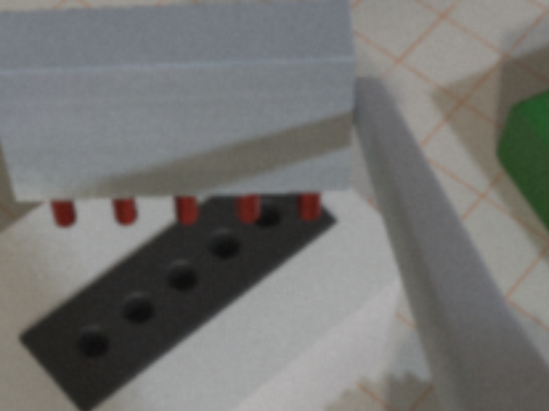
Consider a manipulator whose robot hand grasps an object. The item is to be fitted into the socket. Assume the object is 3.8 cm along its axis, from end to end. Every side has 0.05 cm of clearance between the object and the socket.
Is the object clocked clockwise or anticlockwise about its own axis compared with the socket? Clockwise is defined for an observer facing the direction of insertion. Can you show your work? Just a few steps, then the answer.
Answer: Across its lower end, its midline runs from [54, 218] to [320, 209]
Matched to the socket, that would run from [81, 292] to [285, 140]
So it's rolled about 40° clockwise
So: Clockwise
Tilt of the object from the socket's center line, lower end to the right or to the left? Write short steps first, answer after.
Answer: Lower end at [186, 214]
30 mm back along its center line: [171, 75]
If it were straight, that would be at [188, 79]
The difference has a component of 16.5 px to the left
At about 8.71 px/mm, that's 16.5 / 8.71 = 1.9 mm
Its upper end leans asin(1.9 / 30) = 4° that way, so its lower end points to the right
So: Right
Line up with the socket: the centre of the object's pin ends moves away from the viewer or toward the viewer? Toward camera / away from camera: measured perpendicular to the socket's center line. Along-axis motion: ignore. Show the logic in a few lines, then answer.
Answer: Lower end at [186, 214], socket at [181, 275]
Gap along the axis ≈ 18.3 mm
Pushed straight in, it lands at [185, 280]
Its miss has a component of 5.1 px toward the viewer
Scale that way ≈ 6.25 px/mm
Offset = 5.1 / 6.25 = 0.8 mm
So: Away
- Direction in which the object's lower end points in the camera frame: [0.06, 0.59, 0.80]
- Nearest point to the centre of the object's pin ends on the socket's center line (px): [182, 208]
